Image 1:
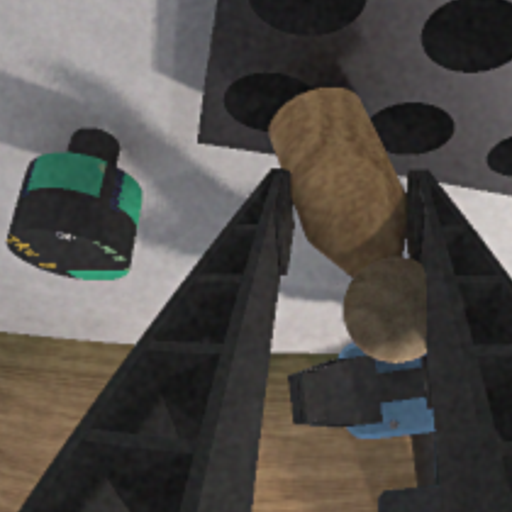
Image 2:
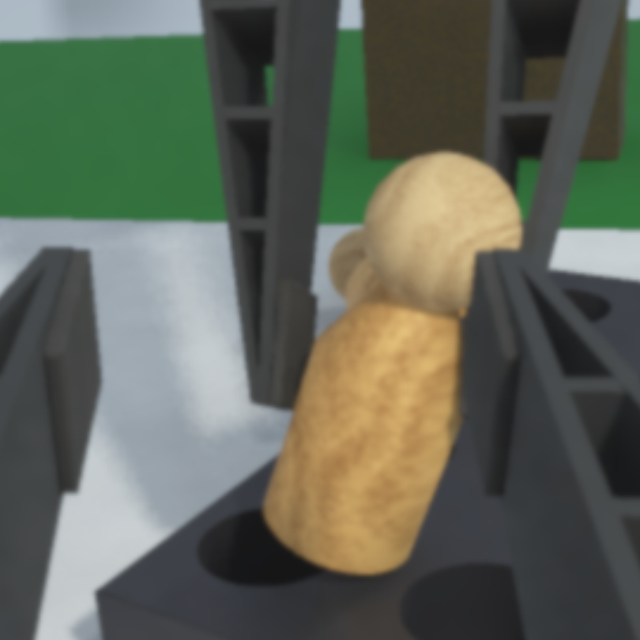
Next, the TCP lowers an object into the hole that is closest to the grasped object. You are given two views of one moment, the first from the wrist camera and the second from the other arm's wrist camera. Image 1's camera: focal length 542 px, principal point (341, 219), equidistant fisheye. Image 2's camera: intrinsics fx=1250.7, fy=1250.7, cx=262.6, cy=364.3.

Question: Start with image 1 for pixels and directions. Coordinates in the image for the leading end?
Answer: (315, 120)

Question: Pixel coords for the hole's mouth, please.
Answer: (271, 104)

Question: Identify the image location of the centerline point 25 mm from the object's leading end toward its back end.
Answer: (348, 197)

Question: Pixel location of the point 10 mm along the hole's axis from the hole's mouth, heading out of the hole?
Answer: (268, 134)

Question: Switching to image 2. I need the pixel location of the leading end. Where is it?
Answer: (337, 525)

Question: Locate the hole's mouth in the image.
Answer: (271, 544)

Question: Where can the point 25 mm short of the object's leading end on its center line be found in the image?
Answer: (381, 401)

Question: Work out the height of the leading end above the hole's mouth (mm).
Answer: 5.4

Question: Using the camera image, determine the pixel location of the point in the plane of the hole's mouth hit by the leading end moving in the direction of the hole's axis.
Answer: (339, 552)

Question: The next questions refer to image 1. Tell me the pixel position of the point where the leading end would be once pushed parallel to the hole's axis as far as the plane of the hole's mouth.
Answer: (316, 104)

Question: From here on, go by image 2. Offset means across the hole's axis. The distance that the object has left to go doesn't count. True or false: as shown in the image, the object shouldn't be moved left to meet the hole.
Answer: False

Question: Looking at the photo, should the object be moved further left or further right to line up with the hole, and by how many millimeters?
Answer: Further left, 11.5 mm

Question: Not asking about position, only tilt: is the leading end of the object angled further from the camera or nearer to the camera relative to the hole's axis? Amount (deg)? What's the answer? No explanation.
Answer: 5.6° further

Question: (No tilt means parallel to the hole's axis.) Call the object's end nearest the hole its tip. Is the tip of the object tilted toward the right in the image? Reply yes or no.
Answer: no

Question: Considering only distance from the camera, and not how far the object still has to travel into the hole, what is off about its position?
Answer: It is too close to the camera
